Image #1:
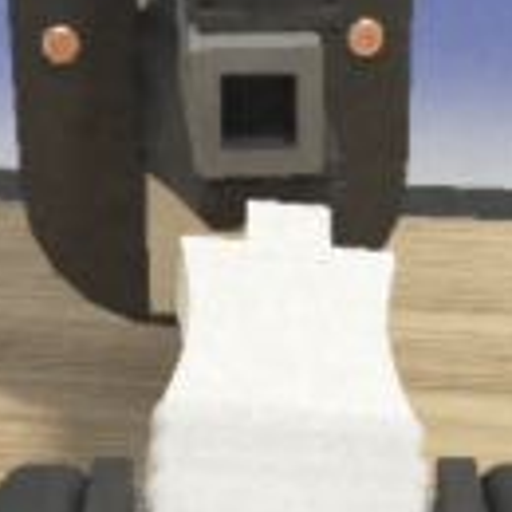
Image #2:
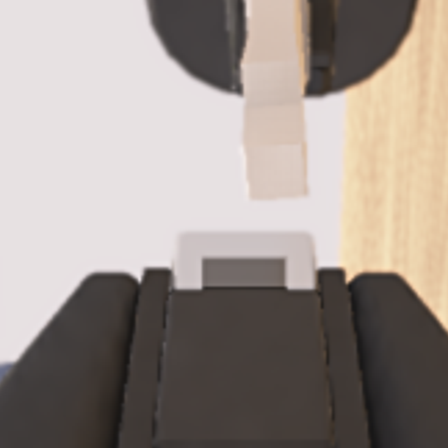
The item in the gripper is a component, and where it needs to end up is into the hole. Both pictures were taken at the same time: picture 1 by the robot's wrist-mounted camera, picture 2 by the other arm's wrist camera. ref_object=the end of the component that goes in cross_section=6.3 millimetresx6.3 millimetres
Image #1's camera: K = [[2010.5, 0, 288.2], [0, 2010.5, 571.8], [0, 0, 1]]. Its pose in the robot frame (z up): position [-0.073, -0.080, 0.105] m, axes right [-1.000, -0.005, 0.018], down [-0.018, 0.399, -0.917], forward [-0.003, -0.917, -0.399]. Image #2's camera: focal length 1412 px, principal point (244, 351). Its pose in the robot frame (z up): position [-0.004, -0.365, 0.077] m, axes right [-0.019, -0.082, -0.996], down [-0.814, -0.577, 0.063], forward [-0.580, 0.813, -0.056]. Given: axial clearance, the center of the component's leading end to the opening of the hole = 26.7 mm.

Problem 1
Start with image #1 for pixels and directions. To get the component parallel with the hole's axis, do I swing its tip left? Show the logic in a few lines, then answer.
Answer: Tip at (285, 240)
30 mm back along its center line: (285, 397)
If it were straight, that would be at (326, 386)
The difference has a component of 42.5 px left
At about 14.93 px/mm, that's 42.5 / 14.93 = 2.8 mm
Its rear end leans asin(2.8 / 30) = 5° that way, so its tip points right
So: Yes
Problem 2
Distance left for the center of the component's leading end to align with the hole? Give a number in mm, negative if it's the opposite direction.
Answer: -0.9
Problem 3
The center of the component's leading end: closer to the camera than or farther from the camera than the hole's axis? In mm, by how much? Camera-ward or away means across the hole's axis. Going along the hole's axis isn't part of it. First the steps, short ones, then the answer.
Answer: Image #1: tip at (285, 240), hole at (258, 112)
Image #2: tip at (275, 172), hole at (244, 294)
Let g be the gap along the axis, d the offset away from image #1's camera, and s the offset to the right in image #1
s ≈ -0.9 mm
In image #1 it looks 10.2 mm out along the axis: 0.27 g + 0.96 d + 0.01 s = 10.2
In image #2 it looks 12.4 mm out along the axis: 0.46 g - 0.24 d - 0.86 s = 12.4
Solving: g = 26.9 mm, d = 3.1 mm
So: 3.1 mm farther
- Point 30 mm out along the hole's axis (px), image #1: (290, 215)
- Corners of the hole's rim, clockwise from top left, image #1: (220, 75), (296, 73), (296, 148), (221, 150)
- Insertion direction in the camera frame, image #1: [-0.09, -0.47, 0.88]
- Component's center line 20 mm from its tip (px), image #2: (276, 89)
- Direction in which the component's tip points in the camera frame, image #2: [-0.02, 0.57, -0.82]
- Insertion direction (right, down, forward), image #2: [0.00, 0.50, -0.87]
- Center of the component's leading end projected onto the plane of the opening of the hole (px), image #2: (281, 293)
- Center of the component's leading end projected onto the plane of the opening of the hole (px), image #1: (258, 146)
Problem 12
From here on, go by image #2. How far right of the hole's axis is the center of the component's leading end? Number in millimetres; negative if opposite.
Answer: 3.2
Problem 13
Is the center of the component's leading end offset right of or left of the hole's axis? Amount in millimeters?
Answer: 3.2 mm right
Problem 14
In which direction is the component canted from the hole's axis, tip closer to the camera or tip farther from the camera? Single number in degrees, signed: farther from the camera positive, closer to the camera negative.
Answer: 5
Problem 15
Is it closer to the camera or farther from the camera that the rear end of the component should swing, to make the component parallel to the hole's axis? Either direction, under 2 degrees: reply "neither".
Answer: Farther
